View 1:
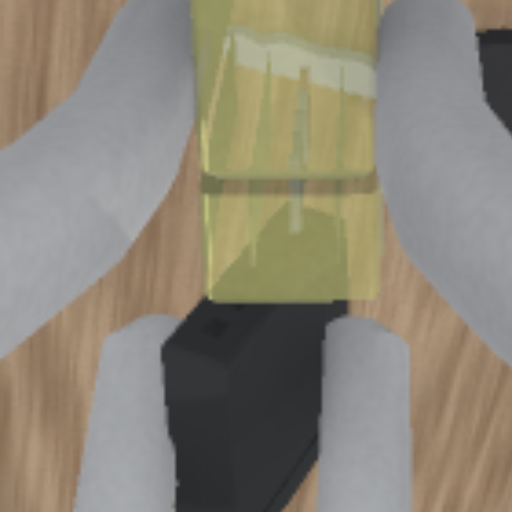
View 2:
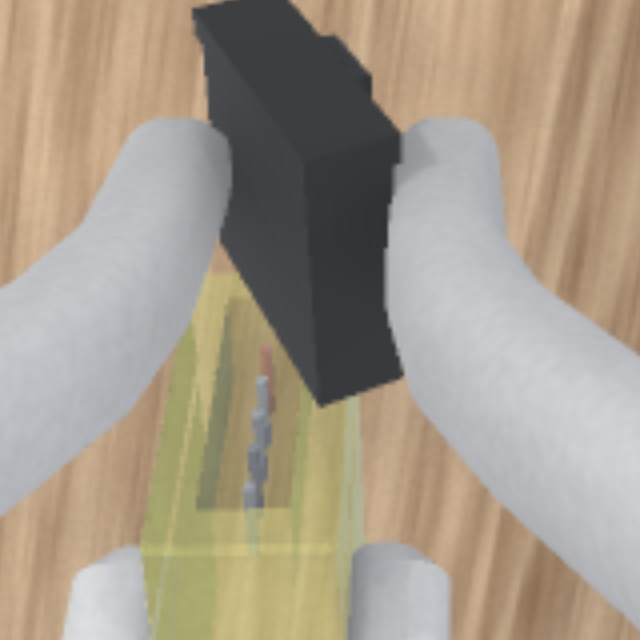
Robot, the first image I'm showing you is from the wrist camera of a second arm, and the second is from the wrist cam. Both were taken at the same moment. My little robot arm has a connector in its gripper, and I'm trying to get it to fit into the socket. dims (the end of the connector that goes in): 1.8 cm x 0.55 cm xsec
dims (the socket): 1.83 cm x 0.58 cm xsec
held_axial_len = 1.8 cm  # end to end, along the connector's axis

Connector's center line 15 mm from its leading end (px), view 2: (292, 109)

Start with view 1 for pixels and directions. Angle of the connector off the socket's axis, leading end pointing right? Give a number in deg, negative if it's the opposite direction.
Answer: -1.3

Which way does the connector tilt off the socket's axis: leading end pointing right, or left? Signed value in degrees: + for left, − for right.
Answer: 1.3
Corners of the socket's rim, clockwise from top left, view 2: (227, 298), (310, 297), (289, 508), (194, 509)
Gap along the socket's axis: 6.8 mm

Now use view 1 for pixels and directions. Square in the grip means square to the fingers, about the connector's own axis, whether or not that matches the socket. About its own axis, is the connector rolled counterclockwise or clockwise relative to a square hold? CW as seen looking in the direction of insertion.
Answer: Counterclockwise
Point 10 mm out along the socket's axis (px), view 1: (305, 317)

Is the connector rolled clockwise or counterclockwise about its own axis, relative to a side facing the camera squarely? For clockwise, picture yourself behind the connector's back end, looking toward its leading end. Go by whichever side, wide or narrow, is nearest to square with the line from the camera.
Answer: Counterclockwise
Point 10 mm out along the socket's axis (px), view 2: (247, 276)

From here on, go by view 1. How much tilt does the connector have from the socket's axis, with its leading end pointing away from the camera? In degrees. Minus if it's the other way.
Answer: -3.5

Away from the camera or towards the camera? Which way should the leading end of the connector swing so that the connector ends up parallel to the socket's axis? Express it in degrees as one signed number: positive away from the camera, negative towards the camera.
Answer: 3.5
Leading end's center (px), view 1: (257, 276)
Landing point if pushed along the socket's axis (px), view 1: (254, 195)

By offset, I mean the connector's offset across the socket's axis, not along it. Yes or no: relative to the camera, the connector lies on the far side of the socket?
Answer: Yes

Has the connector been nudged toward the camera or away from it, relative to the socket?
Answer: Away from it
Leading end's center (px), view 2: (306, 309)
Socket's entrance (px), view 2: (256, 396)

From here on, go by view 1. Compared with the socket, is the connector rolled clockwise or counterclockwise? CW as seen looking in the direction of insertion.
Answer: Counterclockwise

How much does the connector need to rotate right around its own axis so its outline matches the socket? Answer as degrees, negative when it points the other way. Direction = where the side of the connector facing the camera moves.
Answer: 25.8
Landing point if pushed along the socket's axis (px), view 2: (311, 389)
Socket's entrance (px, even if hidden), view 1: (302, 199)
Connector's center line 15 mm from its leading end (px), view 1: (268, 436)
